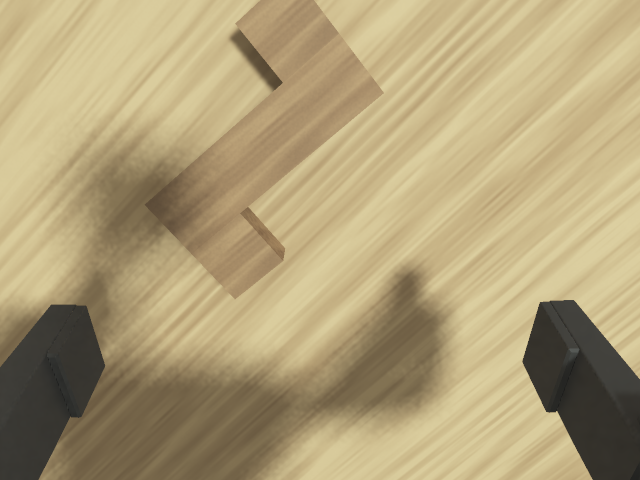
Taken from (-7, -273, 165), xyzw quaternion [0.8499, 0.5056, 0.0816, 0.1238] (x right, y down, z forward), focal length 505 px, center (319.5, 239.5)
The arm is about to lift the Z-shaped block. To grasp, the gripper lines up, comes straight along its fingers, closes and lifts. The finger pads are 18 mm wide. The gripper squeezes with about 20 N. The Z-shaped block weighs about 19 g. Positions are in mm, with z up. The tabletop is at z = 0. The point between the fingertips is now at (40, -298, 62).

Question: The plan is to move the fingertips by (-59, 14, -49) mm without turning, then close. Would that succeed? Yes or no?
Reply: No
